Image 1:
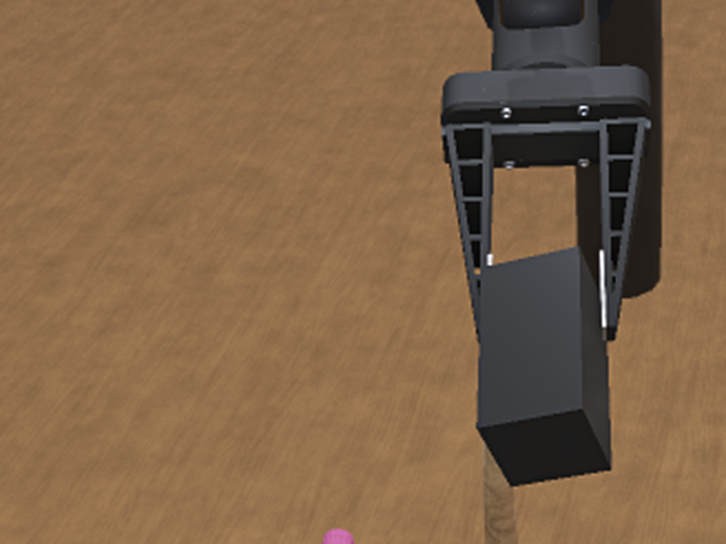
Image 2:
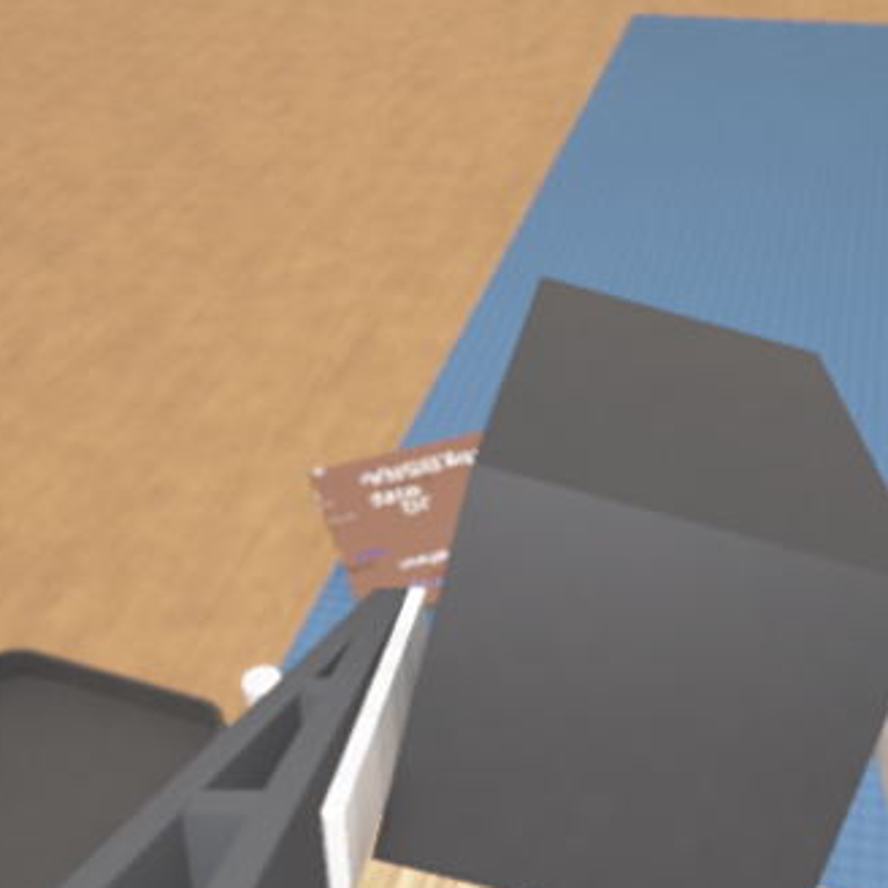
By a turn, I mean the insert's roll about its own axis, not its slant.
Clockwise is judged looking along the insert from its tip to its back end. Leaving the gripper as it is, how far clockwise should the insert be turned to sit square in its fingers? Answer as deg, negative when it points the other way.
16
